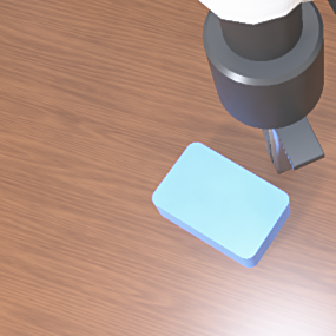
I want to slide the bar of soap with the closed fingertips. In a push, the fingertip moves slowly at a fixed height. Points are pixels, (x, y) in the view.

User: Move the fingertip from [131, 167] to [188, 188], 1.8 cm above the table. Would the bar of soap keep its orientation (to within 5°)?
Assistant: Yes
